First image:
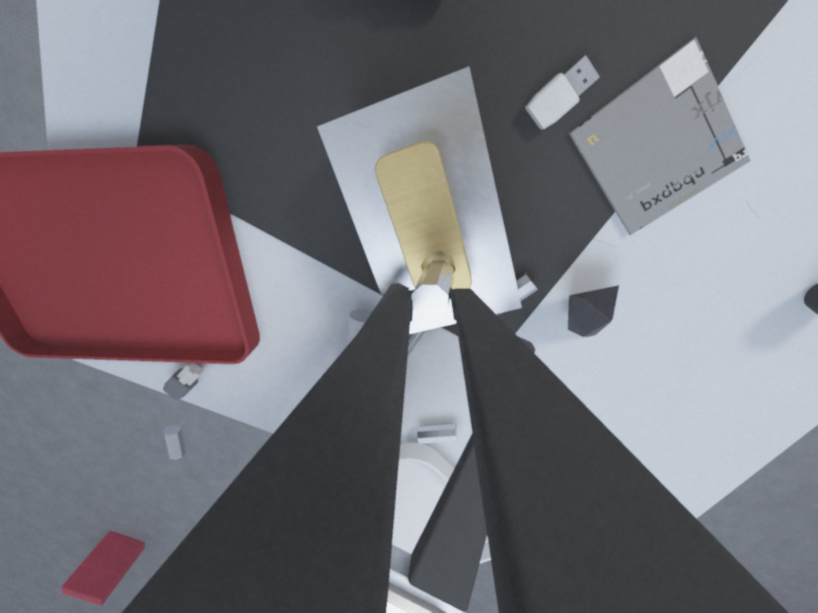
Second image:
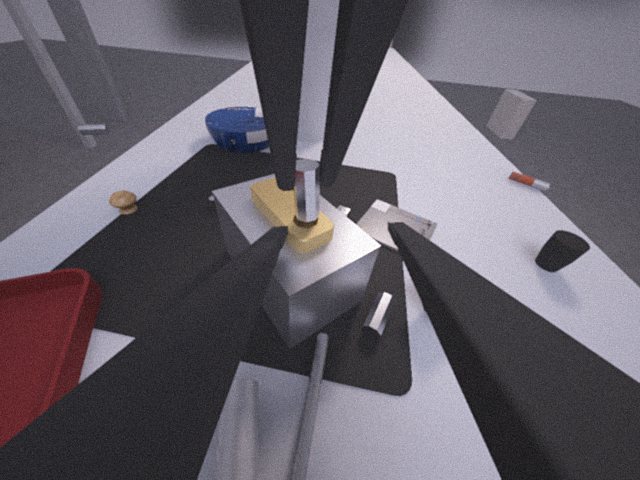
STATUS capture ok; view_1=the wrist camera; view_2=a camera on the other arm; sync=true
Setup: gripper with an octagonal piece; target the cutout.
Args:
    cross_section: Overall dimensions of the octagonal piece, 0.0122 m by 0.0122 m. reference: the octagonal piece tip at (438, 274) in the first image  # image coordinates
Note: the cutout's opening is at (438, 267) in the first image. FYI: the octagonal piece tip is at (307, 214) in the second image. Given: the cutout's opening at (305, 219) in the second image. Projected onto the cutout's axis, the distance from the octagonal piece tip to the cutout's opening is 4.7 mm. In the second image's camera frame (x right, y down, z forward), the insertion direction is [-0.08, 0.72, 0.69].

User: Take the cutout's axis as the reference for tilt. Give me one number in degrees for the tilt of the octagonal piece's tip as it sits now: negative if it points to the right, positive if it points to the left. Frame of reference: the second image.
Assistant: -4°

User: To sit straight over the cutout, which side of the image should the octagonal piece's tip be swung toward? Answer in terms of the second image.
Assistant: Left

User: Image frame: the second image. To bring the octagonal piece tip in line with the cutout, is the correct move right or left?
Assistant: left

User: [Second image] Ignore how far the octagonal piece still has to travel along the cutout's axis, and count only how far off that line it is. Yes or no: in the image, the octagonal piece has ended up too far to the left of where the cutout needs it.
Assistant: No
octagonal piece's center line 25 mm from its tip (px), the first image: (431, 297)
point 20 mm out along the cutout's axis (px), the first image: (436, 285)
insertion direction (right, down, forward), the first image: [0.11, -0.43, 0.90]
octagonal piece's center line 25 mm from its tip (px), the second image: (305, 173)
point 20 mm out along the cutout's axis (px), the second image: (307, 189)
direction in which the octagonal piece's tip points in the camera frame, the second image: [0.00, 0.73, 0.68]
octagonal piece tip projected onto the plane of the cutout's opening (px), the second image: (306, 221)
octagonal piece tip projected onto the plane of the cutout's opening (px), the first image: (439, 270)

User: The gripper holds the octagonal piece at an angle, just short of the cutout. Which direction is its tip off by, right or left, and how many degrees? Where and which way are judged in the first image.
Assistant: Right, 4 degrees

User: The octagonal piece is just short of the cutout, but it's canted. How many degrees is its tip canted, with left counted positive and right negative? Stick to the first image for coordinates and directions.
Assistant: -4°
